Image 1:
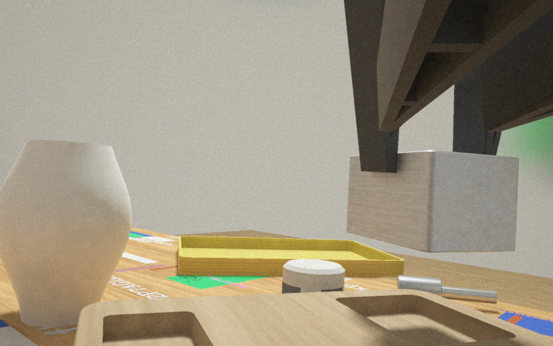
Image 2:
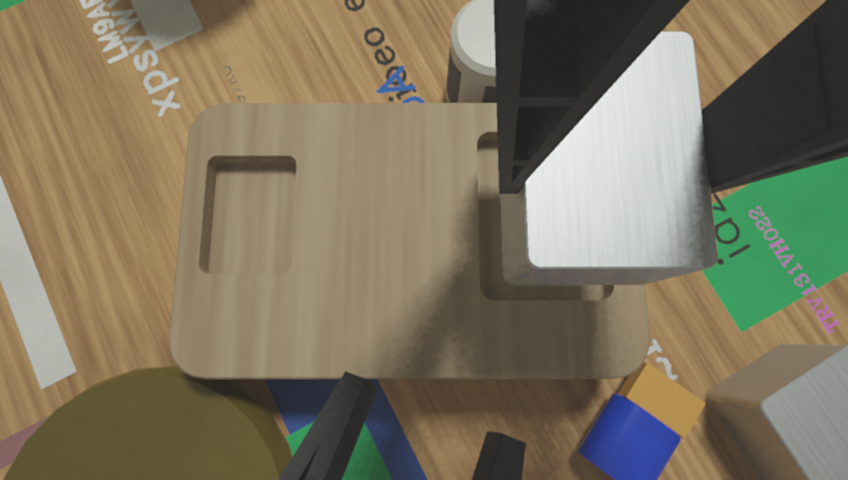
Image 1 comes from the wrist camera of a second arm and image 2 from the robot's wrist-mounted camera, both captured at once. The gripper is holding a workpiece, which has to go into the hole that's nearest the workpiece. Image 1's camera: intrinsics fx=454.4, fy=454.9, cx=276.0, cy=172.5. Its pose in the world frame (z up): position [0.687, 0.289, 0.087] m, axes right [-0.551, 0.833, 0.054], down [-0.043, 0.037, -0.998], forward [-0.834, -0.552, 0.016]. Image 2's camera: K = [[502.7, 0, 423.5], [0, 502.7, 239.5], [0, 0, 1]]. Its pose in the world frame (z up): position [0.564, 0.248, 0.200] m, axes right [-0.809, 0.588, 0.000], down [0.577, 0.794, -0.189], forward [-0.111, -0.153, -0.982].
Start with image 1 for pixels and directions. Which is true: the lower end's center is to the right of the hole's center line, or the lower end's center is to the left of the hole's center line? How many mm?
right, 1 mm
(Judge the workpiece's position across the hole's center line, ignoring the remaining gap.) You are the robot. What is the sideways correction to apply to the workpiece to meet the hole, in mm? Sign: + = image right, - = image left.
-1 mm
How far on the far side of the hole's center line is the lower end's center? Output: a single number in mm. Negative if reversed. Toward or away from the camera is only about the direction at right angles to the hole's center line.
0
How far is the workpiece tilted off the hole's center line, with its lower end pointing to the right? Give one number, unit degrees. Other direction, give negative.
0
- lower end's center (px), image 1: (422, 240)
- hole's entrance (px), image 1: (416, 315)
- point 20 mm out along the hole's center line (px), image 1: (419, 263)
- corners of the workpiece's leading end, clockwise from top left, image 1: (345, 232), (419, 232), (516, 251), (426, 252)
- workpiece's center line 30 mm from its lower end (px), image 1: (425, 163)
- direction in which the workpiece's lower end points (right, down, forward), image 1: [-0.05, 1.00, -0.02]
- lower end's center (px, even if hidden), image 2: (570, 188)
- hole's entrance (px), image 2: (543, 213)
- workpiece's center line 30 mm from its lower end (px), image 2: (609, 148)
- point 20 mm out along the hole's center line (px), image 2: (559, 196)
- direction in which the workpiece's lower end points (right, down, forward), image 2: [0.00, 0.19, 0.98]
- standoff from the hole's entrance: 29 mm
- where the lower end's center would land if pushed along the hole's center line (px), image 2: (546, 213)
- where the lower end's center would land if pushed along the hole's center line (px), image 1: (418, 315)
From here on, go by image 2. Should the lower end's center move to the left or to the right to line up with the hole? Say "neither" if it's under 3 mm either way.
neither
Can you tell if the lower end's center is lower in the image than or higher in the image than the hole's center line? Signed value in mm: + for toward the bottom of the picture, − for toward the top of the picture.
0
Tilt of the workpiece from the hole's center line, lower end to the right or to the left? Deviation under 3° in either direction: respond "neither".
neither
